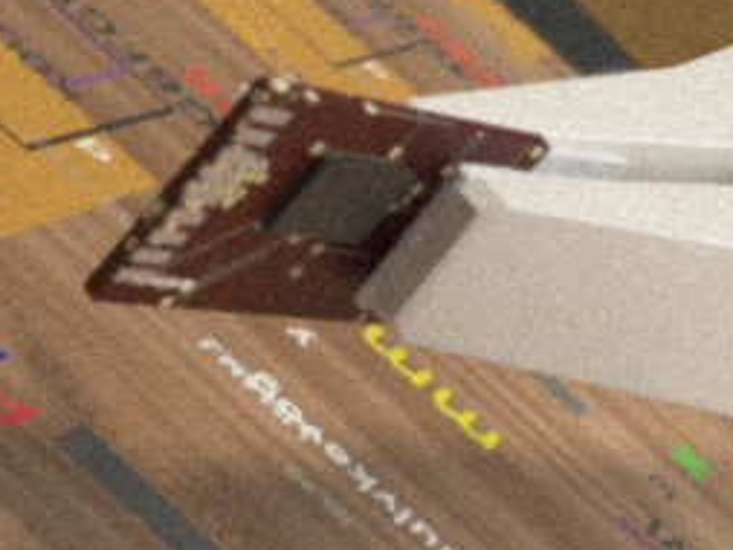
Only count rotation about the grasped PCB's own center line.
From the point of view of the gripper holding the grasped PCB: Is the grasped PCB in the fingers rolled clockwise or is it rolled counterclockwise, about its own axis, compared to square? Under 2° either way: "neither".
counterclockwise
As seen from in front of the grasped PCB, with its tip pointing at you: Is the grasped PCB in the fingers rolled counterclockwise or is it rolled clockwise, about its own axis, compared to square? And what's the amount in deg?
clockwise, 4.3°
